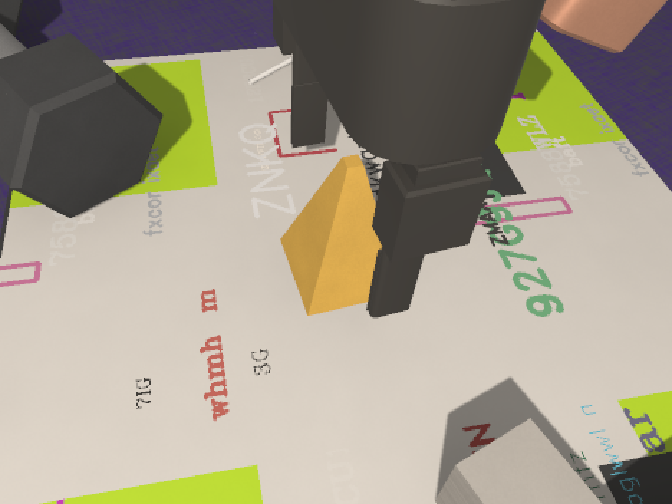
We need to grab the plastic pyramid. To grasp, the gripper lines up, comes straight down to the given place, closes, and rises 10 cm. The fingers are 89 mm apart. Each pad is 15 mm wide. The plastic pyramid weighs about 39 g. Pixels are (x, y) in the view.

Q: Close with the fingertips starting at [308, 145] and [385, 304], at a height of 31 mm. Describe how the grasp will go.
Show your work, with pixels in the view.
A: Way in: clear.
The fingers overlap it by 32 mm from their tips.
Width at the pads: 24 mm
Once gripped, the pads press on it about 15° from head-on.
Weight: about 39 g
Center of mass: [343, 239], 0 mm horizontally from the middle of where it's gripped
The pads can hold that.
Answer: It's held firmly, and lifts cleanly.
